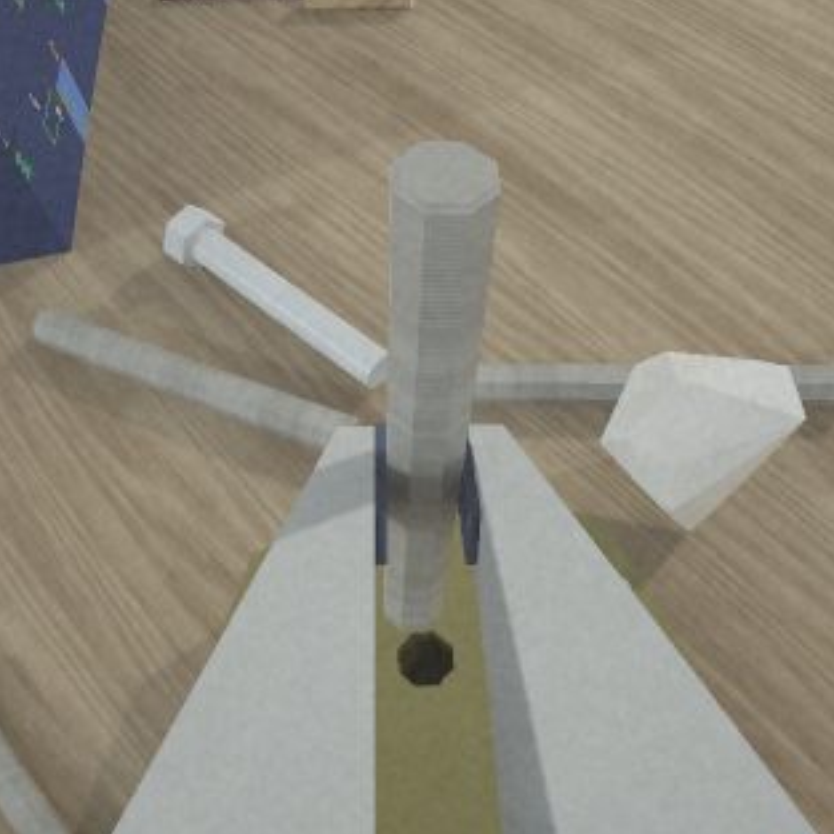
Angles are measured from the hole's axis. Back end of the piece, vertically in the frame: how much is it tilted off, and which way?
7°, up
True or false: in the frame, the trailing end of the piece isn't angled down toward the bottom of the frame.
True
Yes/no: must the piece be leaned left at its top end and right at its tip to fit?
yes
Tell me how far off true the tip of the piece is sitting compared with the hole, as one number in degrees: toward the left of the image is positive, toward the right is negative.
8°
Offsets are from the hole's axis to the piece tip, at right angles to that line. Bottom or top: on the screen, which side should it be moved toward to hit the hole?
bottom
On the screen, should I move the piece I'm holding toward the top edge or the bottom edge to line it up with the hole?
bottom
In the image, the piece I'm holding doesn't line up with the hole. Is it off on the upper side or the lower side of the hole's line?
upper
